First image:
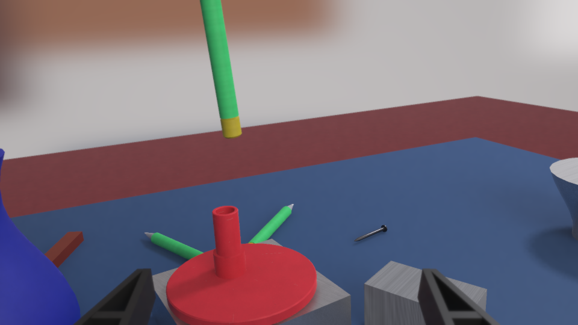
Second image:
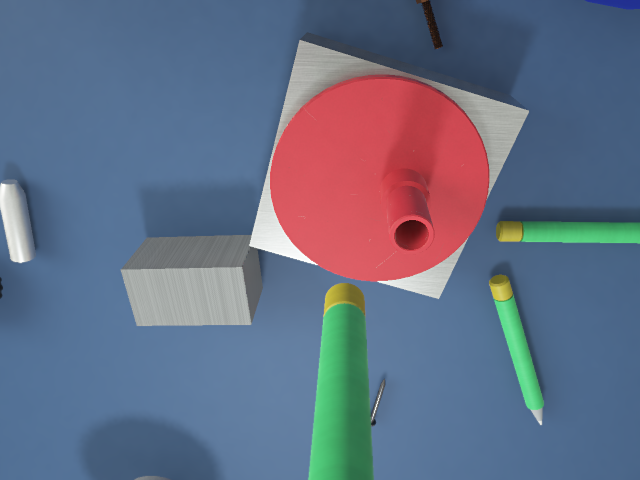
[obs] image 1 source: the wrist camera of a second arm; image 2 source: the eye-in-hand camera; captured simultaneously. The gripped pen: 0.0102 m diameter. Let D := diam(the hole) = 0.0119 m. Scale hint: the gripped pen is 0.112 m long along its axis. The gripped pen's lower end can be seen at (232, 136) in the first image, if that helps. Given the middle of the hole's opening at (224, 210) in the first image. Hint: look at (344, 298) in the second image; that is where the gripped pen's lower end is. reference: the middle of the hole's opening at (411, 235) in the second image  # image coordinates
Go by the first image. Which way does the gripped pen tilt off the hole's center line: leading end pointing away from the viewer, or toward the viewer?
away

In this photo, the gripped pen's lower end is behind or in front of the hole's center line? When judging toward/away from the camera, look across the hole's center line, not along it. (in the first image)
in front

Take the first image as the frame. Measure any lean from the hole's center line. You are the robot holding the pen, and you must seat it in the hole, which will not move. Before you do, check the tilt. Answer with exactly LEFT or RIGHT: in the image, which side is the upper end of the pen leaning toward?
LEFT
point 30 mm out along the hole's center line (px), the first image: (220, 163)
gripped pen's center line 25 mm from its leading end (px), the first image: (225, 91)
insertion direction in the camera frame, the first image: [0.05, 0.96, 0.27]
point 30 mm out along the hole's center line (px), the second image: (420, 281)
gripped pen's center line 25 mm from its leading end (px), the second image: (343, 356)
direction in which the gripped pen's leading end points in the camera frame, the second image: [0.06, -0.39, 0.92]
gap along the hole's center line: 51.0 mm
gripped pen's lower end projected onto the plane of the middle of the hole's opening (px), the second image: (349, 215)
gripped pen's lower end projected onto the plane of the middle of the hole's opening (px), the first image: (240, 222)
